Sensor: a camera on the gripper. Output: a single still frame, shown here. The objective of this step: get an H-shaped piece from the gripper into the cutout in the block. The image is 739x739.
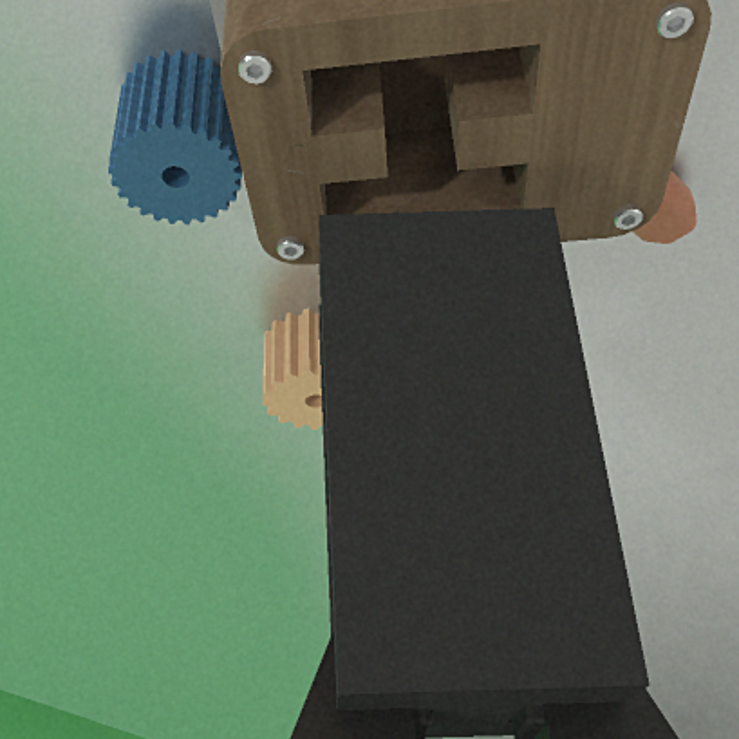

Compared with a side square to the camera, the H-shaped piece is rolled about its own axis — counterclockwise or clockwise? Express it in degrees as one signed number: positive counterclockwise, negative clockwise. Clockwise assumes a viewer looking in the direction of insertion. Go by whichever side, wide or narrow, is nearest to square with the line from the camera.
-9
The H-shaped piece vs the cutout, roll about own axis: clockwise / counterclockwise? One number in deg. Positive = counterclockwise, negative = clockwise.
-6
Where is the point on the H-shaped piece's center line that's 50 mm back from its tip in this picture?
(457, 589)
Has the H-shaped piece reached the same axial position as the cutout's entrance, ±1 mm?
No
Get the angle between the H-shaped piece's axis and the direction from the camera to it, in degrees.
54°
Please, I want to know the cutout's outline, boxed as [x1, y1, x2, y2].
[302, 47, 538, 233]
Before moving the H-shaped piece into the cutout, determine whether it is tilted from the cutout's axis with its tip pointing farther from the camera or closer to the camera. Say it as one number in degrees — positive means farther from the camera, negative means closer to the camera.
-5
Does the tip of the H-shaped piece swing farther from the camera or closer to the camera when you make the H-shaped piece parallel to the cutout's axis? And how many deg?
Farther, 5°
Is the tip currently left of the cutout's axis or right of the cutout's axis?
Left
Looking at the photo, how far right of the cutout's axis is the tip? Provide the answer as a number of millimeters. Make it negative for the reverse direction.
-2
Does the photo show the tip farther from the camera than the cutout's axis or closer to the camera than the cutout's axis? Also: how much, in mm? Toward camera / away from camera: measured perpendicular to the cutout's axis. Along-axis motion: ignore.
Farther, 10 mm
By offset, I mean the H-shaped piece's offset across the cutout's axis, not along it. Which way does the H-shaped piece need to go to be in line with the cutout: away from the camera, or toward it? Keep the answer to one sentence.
It needs to go toward the camera.
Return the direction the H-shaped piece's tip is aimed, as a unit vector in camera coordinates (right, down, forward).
[-0.03, -0.88, 0.47]
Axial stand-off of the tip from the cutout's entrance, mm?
19 mm
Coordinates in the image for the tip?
(424, 281)
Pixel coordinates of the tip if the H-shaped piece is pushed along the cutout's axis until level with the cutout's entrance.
(416, 198)
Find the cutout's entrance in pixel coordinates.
(422, 150)
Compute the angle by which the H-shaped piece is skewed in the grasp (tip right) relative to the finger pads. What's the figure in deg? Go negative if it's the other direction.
-1
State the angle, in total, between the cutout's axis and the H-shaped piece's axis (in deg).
5°
